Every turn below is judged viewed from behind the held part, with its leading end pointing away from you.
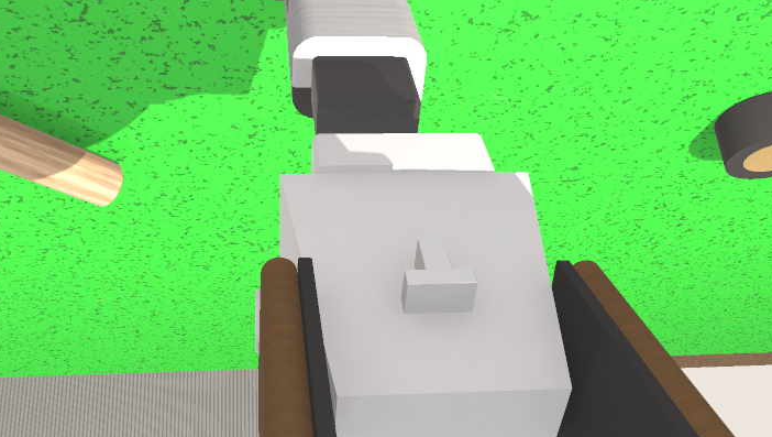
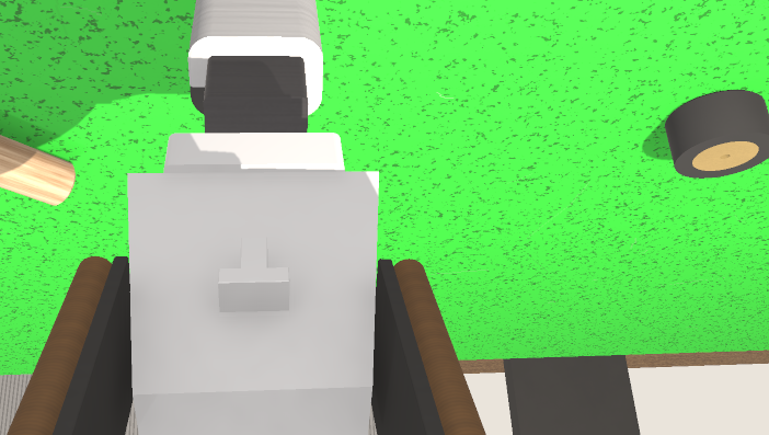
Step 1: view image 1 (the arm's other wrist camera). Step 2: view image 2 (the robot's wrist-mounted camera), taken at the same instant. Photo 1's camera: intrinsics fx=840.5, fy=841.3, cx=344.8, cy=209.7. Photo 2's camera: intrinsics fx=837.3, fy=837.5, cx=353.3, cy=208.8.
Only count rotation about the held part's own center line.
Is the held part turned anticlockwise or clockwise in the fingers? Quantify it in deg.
2° anticlockwise
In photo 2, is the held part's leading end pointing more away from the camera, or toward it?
Away
